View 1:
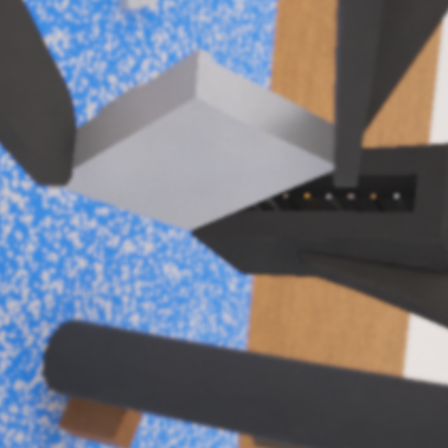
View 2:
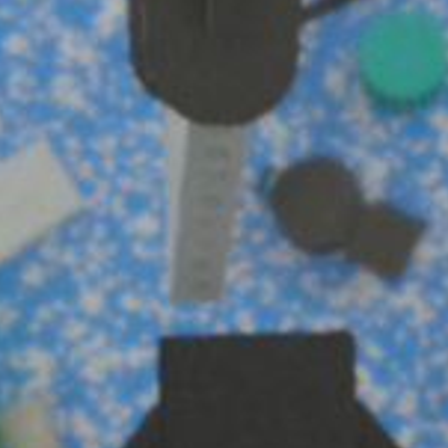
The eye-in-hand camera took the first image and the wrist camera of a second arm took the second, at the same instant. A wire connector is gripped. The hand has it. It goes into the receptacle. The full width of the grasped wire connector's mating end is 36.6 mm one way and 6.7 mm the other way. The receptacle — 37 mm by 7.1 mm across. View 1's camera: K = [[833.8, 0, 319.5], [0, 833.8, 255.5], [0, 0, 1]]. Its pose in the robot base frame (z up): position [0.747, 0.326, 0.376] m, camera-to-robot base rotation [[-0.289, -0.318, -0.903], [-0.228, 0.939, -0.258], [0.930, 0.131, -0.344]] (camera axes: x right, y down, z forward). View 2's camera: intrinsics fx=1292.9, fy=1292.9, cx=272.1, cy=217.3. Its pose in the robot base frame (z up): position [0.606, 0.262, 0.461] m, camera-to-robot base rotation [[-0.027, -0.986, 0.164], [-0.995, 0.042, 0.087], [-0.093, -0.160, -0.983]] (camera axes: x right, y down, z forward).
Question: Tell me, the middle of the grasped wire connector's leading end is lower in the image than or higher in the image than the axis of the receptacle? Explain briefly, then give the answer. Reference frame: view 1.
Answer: Leading end at (259, 183), receptacle at (315, 192)
Gap along the axis ≈ 16.0 mm
Pushed straight in, it lands at (291, 219)
Its miss has a component of 23.3 px down in the image
Scale that way ≈ 5.11 px/mm
Offset = 23.3 / 5.11 = 4.6 mm
So: lower
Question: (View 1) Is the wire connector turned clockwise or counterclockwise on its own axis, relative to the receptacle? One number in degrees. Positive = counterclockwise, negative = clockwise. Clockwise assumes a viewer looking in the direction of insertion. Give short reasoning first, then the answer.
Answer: Across its leading end, its midline runs from (258, 202) to (259, 165)
Matched to the receptacle, that would run from (256, 203) to (261, 164)
So it's rolled about 8° counterclockwise
So: 8
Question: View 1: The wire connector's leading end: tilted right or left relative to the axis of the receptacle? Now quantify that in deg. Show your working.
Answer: Leading end at (259, 183)
20 mm back along its center line: (157, 141)
If it were straight, that would be at (207, 127)
The difference has a component of 57.4 px left
At about 6.35 px/mm, that's 57.4 / 6.35 = 9.0 mm
Its rear end leans asin(9.0 / 20) = 27° that way, so its leading end points right
So: 27° right
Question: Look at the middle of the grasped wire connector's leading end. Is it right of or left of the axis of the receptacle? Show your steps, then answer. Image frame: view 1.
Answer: Leading end at (259, 183), receptacle at (315, 192)
Gap along the axis ≈ 16.0 mm
Pushed straight in, it lands at (291, 219)
Its miss has a component of 23.5 px left
Scale that way ≈ 5.29 px/mm
Offset = 23.5 / 5.29 = 4.4 mm
So: left
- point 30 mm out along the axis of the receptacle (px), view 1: (253, 114)
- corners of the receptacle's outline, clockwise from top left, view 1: (225, 175), (417, 174), (413, 212), (219, 210)
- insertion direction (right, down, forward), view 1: [0.30, 0.32, 0.90]
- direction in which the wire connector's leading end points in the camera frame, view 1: [0.70, 0.25, 0.67]
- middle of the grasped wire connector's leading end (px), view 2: (207, 213)
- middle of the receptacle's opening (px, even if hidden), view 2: (256, 352)
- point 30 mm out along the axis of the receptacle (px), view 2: (250, 83)
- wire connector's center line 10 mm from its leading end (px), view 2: (204, 145)
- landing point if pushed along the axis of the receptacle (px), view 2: (210, 355)
